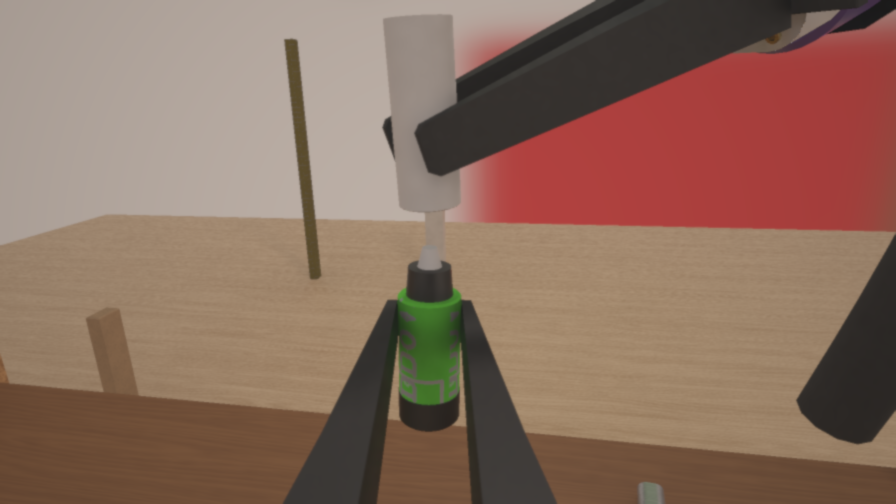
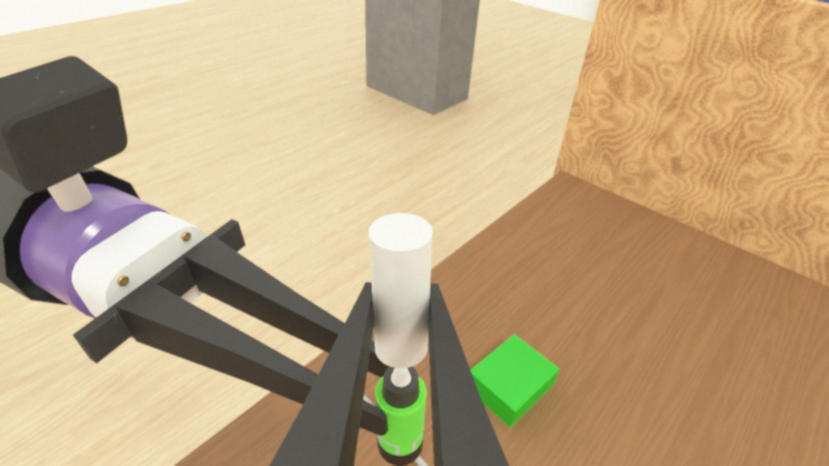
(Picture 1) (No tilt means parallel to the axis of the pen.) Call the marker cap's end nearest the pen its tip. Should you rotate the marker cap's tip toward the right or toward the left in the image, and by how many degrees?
Toward the left, 4°

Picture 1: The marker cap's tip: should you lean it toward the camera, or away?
toward
